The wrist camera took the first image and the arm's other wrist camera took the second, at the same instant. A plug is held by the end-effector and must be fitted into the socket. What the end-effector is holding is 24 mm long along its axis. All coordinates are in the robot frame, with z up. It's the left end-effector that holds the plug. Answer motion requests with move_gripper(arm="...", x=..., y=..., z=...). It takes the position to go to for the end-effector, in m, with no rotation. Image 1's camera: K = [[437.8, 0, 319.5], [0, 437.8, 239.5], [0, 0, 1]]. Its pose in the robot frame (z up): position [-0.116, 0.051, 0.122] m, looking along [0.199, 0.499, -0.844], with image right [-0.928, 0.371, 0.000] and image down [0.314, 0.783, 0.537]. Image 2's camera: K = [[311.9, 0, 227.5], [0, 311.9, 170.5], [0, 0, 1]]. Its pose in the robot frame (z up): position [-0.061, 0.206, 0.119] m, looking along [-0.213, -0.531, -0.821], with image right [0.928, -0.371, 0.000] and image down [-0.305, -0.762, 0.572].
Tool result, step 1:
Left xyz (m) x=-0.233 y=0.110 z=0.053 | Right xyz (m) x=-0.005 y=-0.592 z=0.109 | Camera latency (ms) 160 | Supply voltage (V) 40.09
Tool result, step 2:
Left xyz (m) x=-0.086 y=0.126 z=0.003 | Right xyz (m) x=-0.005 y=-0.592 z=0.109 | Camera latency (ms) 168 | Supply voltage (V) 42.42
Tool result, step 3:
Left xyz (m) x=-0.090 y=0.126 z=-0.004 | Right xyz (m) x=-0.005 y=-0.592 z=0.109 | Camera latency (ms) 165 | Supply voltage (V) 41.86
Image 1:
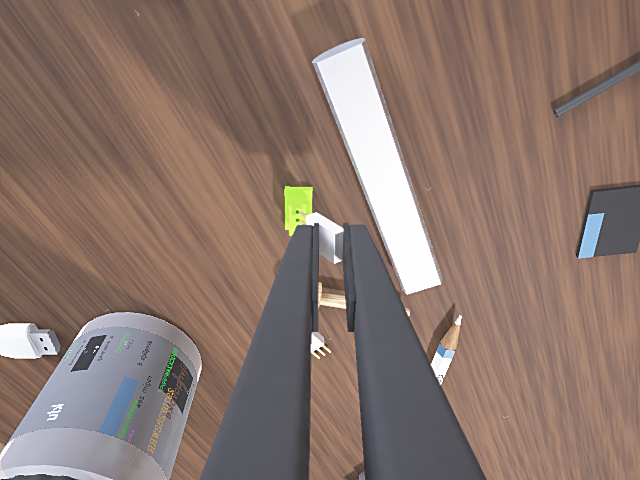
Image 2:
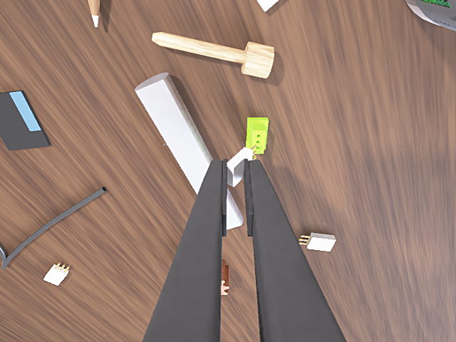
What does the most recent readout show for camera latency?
165 ms
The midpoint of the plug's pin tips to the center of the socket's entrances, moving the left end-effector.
move_gripper(arm="left", x=-0.088, y=0.128, z=-0.009)
